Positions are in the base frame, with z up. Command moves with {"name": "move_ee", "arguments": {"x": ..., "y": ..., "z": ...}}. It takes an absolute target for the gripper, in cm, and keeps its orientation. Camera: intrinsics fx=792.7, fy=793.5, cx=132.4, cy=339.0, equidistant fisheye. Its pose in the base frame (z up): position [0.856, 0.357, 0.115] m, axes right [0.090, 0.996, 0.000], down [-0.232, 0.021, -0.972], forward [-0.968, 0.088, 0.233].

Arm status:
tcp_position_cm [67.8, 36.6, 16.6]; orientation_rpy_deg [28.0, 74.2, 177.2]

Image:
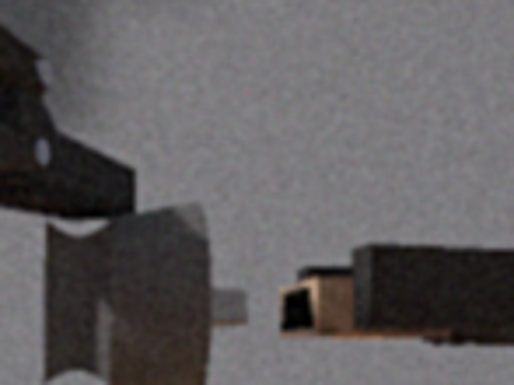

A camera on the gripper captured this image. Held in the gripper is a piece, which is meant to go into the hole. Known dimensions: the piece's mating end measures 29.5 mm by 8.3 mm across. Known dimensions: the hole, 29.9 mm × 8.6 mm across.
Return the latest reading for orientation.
[28.0, 74.2, 177.2]

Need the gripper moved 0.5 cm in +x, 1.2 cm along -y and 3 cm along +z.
{"name": "move_ee", "arguments": {"x": 68.3, "y": 35.4, "z": 19.6}}
